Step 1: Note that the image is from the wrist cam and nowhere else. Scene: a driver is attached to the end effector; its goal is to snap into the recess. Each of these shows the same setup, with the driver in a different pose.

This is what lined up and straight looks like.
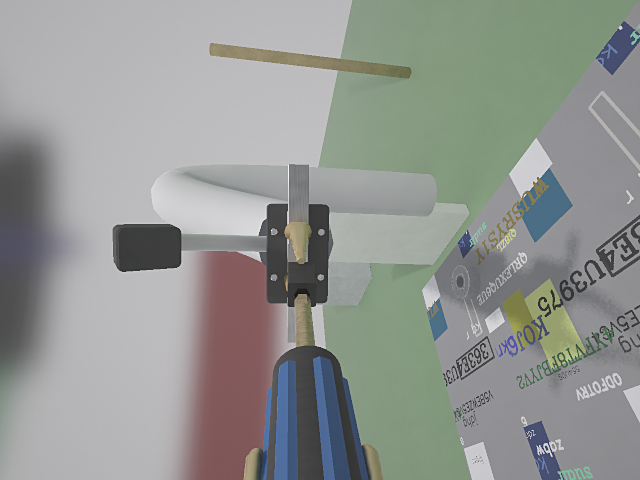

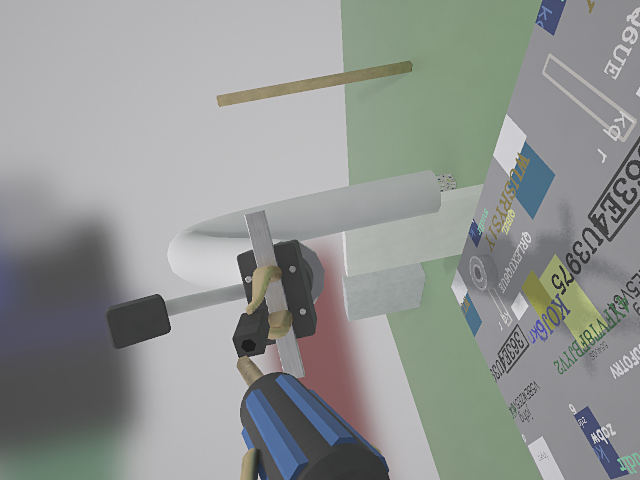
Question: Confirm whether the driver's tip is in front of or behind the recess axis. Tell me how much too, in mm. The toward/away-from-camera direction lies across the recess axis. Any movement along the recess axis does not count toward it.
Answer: in front, 1.2 mm

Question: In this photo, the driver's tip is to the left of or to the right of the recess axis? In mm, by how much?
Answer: right, 0.2 mm

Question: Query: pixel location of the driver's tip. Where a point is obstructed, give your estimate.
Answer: [243, 363]

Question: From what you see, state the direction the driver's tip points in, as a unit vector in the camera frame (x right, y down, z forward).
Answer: [-0.38, 0.01, 0.92]

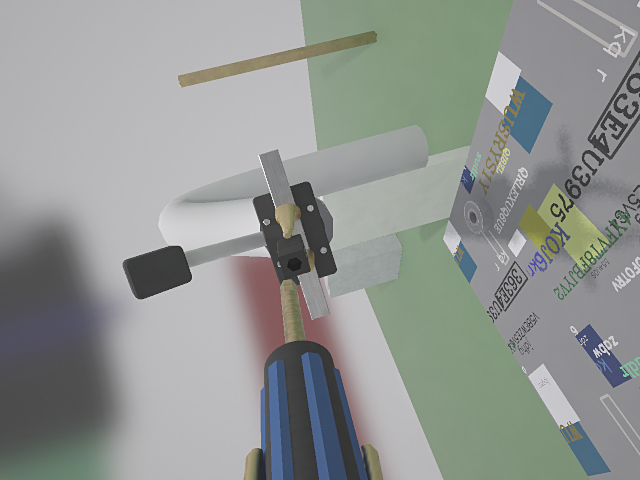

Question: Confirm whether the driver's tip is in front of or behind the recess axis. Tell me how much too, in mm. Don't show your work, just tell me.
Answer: behind, 1.8 mm

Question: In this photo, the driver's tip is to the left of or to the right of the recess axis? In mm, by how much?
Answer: left, 4.1 mm

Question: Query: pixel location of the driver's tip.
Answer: [288, 285]

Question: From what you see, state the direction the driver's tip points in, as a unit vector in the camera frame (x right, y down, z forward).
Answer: [-0.14, -0.43, 0.89]

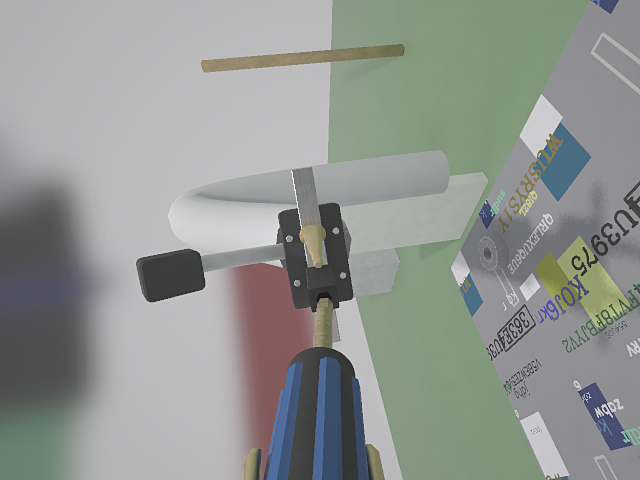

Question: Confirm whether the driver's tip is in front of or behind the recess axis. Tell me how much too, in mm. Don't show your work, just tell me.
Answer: 0.0 mm

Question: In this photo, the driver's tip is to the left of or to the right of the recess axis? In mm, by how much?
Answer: 0.0 mm

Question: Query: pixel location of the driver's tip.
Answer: [324, 303]

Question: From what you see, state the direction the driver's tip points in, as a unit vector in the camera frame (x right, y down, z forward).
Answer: [0.04, -0.32, 0.95]
